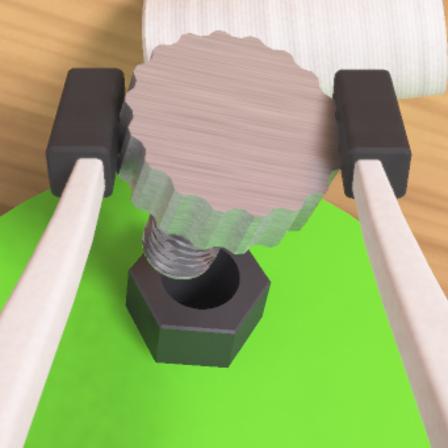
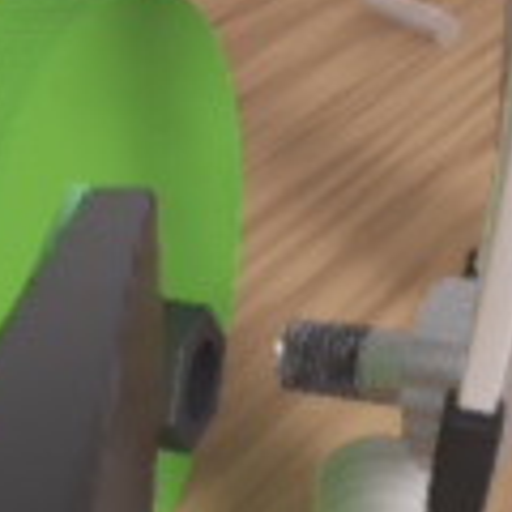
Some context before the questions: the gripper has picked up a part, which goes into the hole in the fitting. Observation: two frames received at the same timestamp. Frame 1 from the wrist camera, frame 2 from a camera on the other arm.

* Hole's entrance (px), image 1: [200, 274]
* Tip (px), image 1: [178, 245]
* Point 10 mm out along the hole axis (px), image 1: [206, 237]
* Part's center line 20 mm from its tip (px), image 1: [211, 175]
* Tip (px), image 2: [290, 353]
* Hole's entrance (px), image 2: [201, 380]
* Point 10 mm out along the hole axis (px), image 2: [261, 391]
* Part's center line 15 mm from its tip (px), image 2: [378, 365]
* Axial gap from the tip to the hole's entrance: 13.3 mm
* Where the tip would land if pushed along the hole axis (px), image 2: [210, 339]
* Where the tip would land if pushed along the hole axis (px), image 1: [171, 297]
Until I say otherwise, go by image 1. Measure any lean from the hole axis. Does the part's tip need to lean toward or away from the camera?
It needs to lean toward the camera.
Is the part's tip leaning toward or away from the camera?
It's leaning away from the camera.
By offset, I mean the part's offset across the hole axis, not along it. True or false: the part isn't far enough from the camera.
True
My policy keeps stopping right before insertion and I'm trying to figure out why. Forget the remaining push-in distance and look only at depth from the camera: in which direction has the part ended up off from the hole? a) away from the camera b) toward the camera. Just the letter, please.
b
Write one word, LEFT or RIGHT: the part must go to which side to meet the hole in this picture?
RIGHT
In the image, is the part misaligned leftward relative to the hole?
Yes
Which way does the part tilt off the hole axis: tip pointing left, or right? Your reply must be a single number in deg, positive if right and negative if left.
-9.1
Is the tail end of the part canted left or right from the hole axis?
Right
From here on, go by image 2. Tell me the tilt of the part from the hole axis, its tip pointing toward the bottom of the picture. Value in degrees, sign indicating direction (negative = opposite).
1.3
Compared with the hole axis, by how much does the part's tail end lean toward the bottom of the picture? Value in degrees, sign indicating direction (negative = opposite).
-1.3
